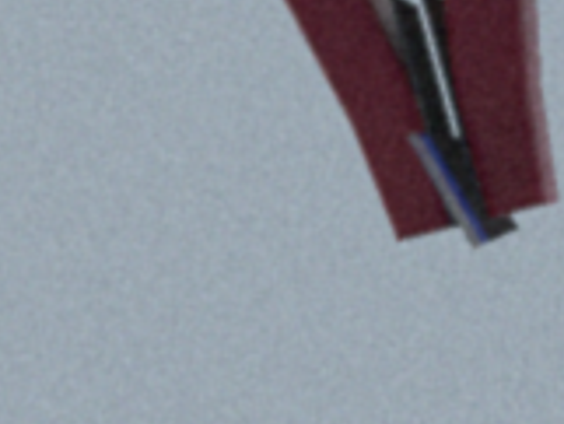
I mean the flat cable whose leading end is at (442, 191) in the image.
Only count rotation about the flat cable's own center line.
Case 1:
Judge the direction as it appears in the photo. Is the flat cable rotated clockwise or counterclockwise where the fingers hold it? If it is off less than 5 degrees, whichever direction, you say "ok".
Counterclockwise
